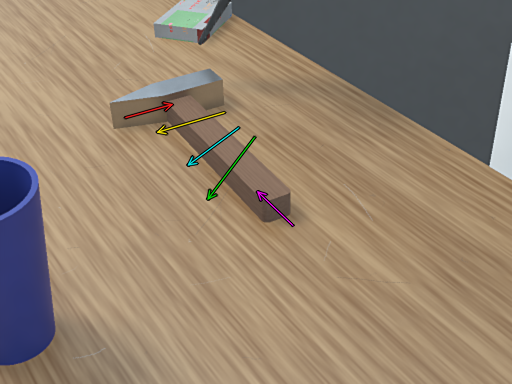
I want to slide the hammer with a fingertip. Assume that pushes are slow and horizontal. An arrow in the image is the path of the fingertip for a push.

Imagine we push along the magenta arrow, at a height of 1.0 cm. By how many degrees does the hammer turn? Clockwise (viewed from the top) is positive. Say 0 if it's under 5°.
0
